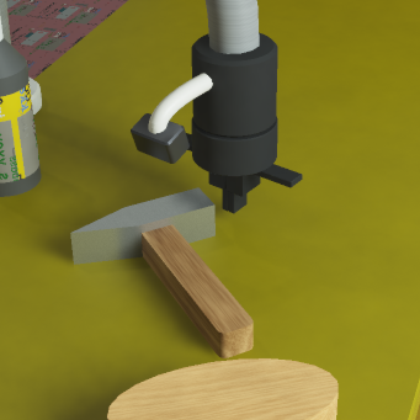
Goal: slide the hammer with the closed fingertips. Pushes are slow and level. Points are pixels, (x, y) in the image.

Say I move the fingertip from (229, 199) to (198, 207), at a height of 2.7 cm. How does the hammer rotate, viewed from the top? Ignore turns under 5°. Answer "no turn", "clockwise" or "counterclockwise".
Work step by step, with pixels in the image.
In the image, it goes mostly left.
The center of mass is at (157, 230). Projected to the push's height, it's at (156, 219).
The push's line passes through the center of mass.
Pushing left, through the center of mass, slides it with almost no turn.
Answer: no turn
